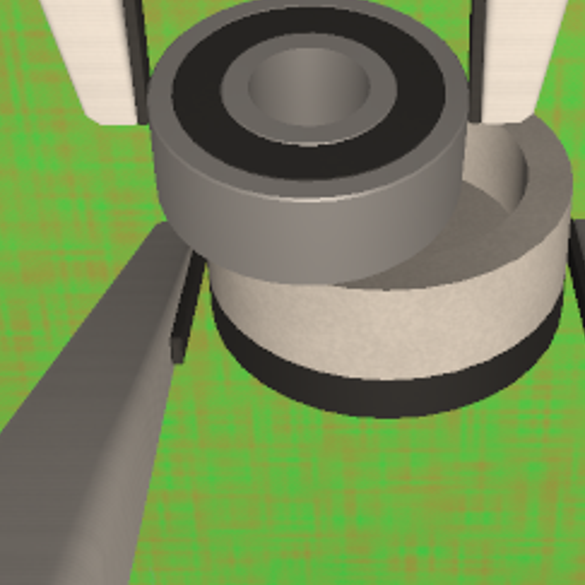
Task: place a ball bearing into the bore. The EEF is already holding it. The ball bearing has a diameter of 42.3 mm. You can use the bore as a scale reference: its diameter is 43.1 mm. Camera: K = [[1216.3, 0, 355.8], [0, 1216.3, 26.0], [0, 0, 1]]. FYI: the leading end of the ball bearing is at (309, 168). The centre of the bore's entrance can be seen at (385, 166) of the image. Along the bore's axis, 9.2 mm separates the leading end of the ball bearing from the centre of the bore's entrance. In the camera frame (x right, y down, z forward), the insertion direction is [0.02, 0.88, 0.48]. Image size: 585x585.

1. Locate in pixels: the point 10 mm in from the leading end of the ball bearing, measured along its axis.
(309, 113)
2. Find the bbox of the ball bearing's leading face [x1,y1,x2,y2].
[156, 72, 461, 284]
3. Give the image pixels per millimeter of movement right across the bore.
6.6
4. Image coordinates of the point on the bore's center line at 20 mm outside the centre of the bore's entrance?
(385, 52)
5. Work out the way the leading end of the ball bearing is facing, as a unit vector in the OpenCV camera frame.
[-0.02, 0.80, 0.60]
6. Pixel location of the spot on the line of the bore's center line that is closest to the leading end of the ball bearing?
(385, 115)
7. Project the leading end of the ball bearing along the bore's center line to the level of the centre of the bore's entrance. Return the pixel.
(311, 220)
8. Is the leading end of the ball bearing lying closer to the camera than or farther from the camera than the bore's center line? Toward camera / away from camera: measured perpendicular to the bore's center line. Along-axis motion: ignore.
closer
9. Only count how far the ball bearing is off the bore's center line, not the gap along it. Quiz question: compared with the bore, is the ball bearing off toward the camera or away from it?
Toward it
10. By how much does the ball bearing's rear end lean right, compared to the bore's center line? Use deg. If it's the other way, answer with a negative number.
2
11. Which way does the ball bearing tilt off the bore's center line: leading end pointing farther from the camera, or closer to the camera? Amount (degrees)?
farther, 8°
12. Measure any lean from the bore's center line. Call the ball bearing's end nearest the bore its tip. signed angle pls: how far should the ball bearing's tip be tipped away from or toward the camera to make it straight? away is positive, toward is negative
-8°
